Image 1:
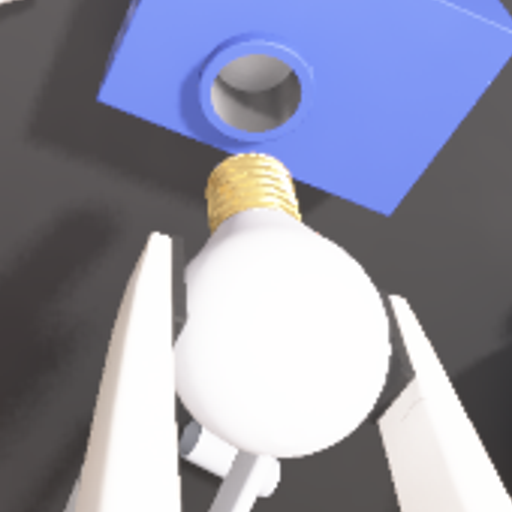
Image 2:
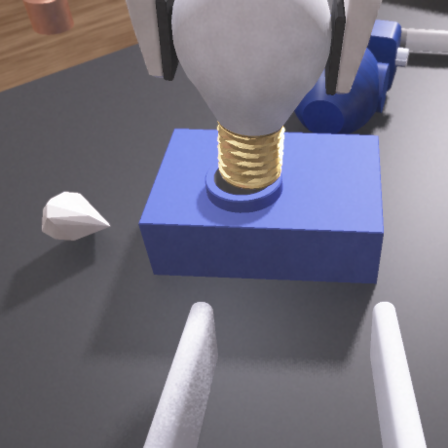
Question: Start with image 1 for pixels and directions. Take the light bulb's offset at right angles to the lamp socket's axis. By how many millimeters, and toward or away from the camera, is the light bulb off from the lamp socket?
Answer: 14 mm away from the camera.

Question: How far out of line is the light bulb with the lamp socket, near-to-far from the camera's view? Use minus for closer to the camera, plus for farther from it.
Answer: +14 mm

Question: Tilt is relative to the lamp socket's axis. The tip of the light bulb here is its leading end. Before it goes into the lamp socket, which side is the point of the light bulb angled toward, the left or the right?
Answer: It's angled toward the left.

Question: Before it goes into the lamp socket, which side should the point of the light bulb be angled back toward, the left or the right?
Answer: It should be angled back toward the right.

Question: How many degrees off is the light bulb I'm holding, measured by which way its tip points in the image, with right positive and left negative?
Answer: -5°

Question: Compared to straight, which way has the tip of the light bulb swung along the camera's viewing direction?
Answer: Toward the camera

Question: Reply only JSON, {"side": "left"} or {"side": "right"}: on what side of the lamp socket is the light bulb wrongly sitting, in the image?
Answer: {"side": "left"}

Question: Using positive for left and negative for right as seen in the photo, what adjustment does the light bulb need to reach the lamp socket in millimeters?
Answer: -2 mm
